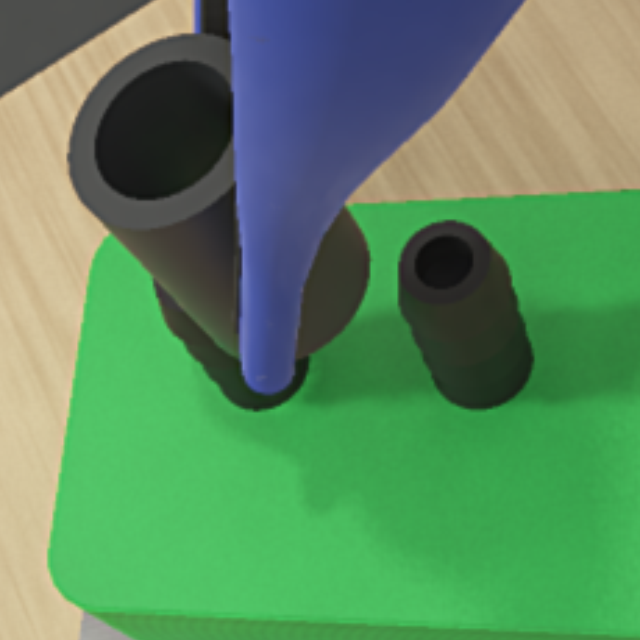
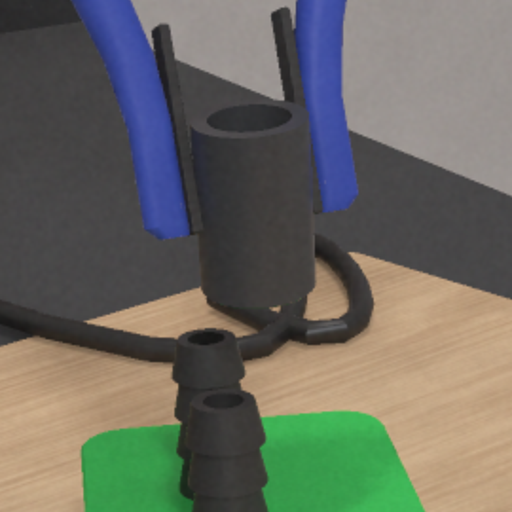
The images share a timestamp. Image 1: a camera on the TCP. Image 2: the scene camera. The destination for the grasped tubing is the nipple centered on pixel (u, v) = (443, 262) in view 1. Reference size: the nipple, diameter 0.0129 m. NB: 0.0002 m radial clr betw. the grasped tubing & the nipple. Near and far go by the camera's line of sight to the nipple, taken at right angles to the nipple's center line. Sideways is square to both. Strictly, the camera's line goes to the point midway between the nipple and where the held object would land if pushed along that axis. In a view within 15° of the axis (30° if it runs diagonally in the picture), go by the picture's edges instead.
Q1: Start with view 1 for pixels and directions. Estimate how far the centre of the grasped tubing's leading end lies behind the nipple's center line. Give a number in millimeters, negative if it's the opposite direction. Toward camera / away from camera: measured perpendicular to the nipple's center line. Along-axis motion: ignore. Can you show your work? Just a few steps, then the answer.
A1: View 1: leading end at (284, 281), nipple at (443, 262)
View 2: leading end at (258, 286), nipple at (206, 338)
Let g be the gap along the axis, d the offset away from view 1's camera, and s the offset to the right in view 1
s ≈ -15.6 mm
In view 1 it looks 4.3 mm out along the axis: 0.47 g + 0.88 d + 0.09 s = 4.3
In view 2 it looks 8.0 mm out along the axis: 0.94 g - 0.19 d + 0.29 s = 8.0
Solving: g = 13.2 mm, d = -0.6 mm
Answer: -0.6
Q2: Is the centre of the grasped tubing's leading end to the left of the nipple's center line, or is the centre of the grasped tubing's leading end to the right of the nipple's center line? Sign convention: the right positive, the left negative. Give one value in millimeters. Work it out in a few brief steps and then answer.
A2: Leading end at (284, 281), nipple at (443, 262)
Gap along the axis ≈ 13.2 mm
Pushed straight on, it lands at (316, 333)
Its miss has a component of 145.8 px to the left
Scale that way ≈ 9.34 px/mm
Offset = 145.8 / 9.34 = 15.6 mm
Answer: -15.6
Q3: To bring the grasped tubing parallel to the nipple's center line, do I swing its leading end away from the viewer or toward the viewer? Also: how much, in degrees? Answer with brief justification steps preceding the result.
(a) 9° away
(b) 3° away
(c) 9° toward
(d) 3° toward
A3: If it were straight, the grasped tubing would be seen about 31° from end-on
It's seen about 34° from end-on
Its top leans 34 - 31 = 3° away from the viewer, so its leading end points toward the viewer
Answer: b
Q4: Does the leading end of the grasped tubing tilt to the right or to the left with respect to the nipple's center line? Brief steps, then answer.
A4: Leading end at (284, 281)
20 mm back along its center line: (205, 181)
If it were straight, that would be at (223, 182)
The difference has a component of 16.3 px to the left
At about 11.28 px/mm, that's 16.3 / 11.28 = 1.4 mm
Its top leans asin(1.4 / 20) = 4° that way, so its leading end points to the right
Answer: right
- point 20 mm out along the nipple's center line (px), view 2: (199, 226)
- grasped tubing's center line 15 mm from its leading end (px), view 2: (253, 199)
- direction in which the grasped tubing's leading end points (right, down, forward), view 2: [0.09, 0.90, 0.42]
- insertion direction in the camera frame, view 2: [0.08, 0.94, 0.33]
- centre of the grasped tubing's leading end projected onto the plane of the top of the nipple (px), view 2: (262, 361)
